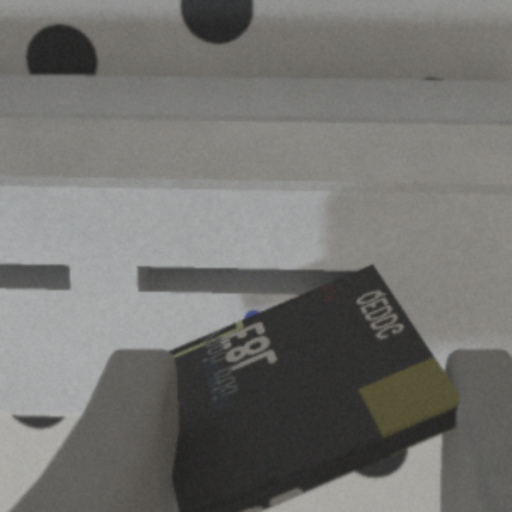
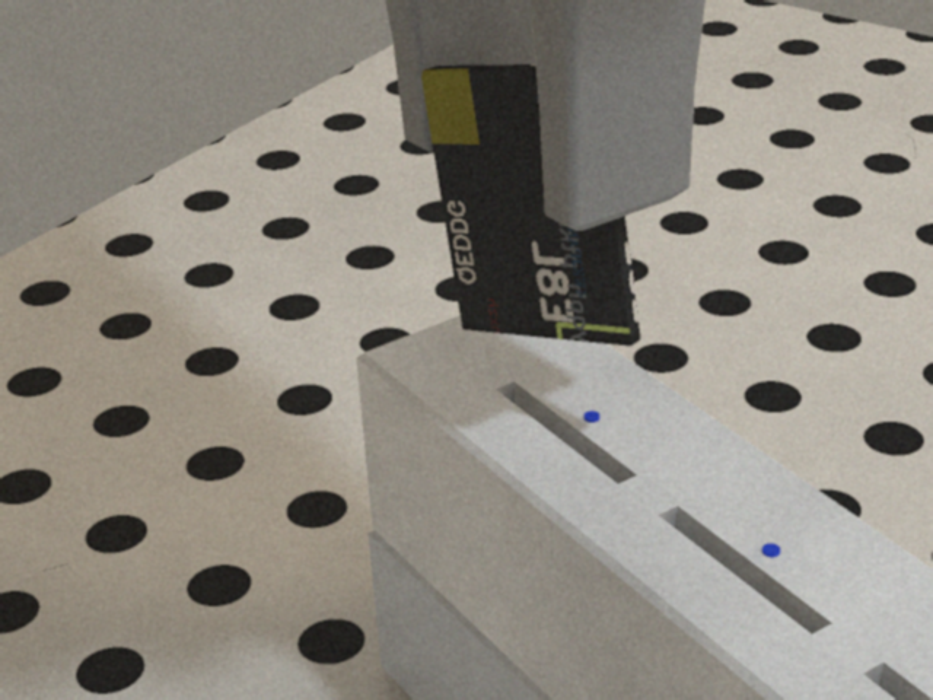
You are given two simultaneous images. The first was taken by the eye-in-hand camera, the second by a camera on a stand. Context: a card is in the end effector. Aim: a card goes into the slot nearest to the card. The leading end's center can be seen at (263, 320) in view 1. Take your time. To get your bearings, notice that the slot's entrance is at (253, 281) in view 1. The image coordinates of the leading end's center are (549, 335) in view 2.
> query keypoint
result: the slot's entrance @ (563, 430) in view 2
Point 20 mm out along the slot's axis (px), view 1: (232, 349)
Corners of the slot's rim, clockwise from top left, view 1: (136, 266), (370, 270), (369, 296), (137, 291)
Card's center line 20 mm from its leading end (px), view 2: (525, 170)
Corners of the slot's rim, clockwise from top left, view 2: (495, 389), (513, 381), (637, 475), (618, 484)
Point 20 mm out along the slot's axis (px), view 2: (560, 286)
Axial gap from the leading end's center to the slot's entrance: 12.4 mm
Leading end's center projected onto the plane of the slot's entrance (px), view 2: (551, 422)
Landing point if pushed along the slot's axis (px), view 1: (274, 280)

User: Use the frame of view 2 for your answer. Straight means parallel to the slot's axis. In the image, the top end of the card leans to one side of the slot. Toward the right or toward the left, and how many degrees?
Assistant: Toward the left, 6°

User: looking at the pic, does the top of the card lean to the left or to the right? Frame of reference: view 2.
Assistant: left

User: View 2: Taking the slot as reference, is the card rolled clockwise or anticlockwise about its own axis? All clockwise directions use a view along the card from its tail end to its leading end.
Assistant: Anticlockwise

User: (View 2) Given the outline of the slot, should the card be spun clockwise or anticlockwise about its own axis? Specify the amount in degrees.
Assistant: 21° clockwise

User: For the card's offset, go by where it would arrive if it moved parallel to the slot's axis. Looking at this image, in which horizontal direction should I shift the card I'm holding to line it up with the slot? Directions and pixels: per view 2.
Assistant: To the right.

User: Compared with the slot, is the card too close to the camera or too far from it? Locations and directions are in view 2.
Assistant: Too far

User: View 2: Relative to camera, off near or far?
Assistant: Far

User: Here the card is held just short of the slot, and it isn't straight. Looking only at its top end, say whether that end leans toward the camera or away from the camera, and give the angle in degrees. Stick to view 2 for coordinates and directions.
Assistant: Away from the camera, 13°

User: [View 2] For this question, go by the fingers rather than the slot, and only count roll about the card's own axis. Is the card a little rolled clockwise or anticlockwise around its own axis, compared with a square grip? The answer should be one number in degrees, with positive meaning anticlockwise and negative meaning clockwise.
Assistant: +21

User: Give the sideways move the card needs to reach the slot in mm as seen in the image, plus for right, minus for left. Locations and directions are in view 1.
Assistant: -2.1 mm

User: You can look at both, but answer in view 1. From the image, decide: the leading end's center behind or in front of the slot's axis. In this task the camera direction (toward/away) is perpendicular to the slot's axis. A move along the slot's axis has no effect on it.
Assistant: In front
